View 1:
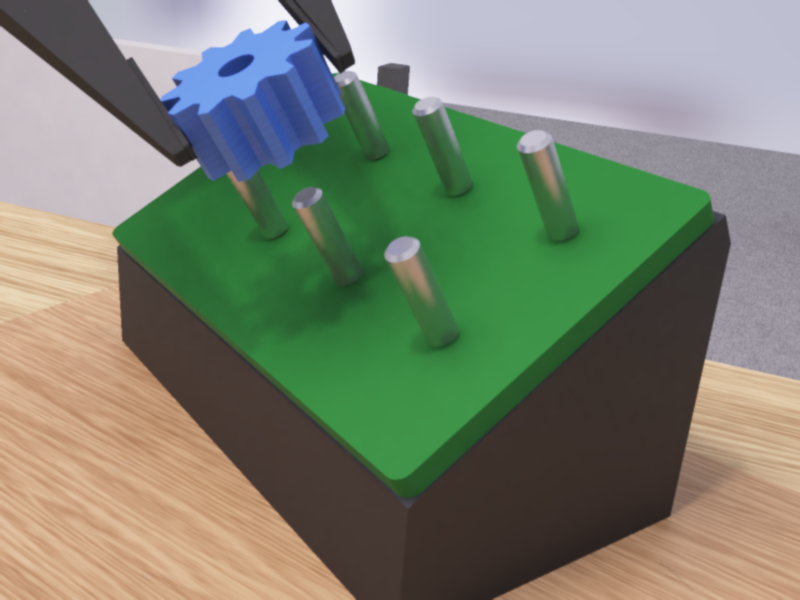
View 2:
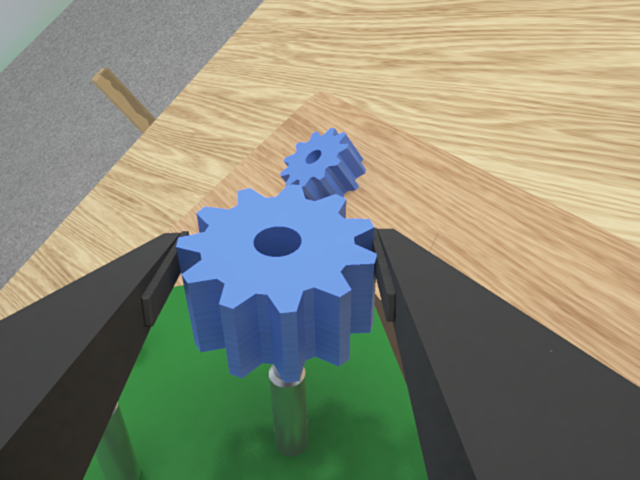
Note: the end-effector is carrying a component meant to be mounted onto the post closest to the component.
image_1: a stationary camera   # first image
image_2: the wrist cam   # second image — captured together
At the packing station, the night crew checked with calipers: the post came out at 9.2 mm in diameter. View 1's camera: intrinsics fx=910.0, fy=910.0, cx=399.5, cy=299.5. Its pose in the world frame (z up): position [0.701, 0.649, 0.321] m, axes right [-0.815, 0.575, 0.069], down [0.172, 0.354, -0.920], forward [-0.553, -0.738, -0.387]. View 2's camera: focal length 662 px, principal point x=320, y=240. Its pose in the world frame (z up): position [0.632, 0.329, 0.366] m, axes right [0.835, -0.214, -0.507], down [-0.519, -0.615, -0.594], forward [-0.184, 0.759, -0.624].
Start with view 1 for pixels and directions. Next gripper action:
It's lined up and straight, so guide it straight on.
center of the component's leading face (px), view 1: x=271, y=131
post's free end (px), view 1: x=305, y=194
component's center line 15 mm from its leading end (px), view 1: x=245, y=83
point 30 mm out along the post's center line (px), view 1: x=256, y=104
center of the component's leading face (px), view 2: x=282, y=309
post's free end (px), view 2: x=286, y=369
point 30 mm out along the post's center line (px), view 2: x=280, y=281
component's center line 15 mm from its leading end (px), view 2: x=278, y=260
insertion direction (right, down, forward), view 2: [0.01, 0.78, 0.63]
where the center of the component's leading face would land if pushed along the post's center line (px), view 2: x=286, y=370
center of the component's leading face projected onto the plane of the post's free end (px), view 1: x=305, y=194

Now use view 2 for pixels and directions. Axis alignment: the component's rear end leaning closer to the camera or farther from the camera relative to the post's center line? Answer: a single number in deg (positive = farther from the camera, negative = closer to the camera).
0

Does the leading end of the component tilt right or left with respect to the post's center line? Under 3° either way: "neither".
neither
